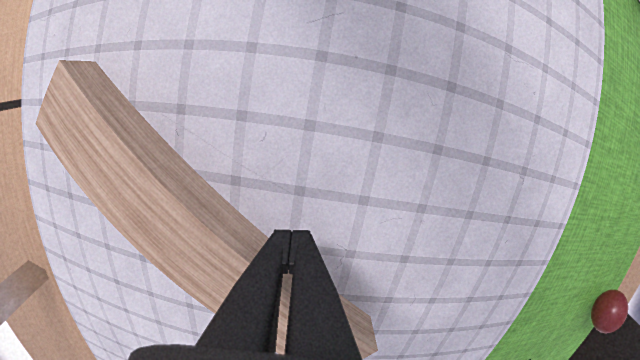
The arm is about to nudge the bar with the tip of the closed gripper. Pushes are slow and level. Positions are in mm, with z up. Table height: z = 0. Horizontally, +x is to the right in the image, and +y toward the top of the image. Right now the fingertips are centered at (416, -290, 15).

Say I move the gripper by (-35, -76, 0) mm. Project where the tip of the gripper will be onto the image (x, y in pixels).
(245, 333)

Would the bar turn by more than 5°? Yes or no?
Yes
